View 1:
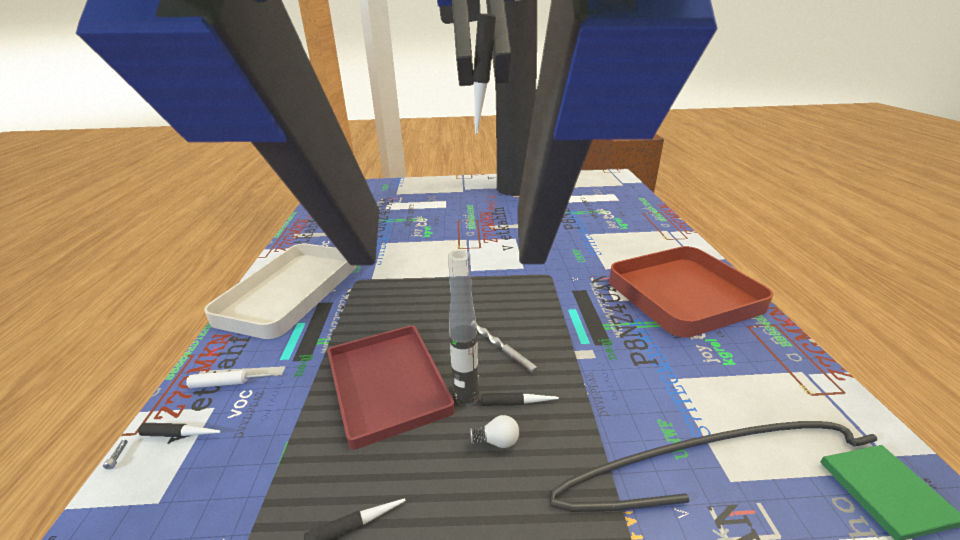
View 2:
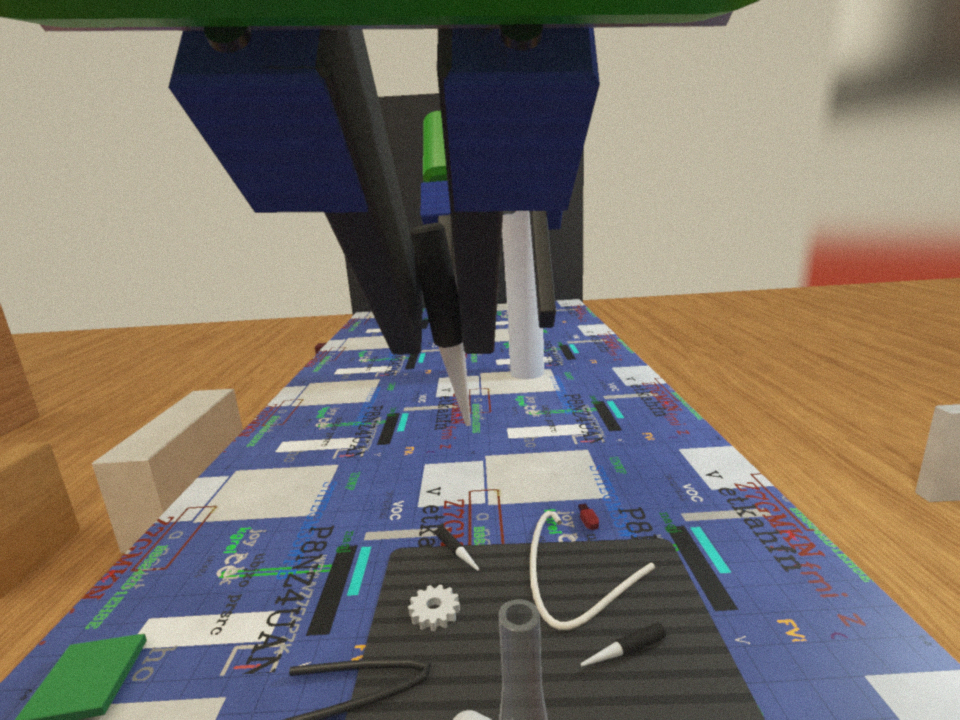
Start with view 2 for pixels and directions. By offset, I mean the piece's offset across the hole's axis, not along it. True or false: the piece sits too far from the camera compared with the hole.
False
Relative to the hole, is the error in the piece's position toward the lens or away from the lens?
Toward the lens
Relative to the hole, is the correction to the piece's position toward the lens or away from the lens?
Away from the lens
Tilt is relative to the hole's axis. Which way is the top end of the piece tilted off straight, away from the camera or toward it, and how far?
Toward the camera, 4 degrees
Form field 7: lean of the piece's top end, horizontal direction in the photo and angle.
Left, 7°
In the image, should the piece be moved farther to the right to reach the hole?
Yes
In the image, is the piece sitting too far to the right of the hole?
No
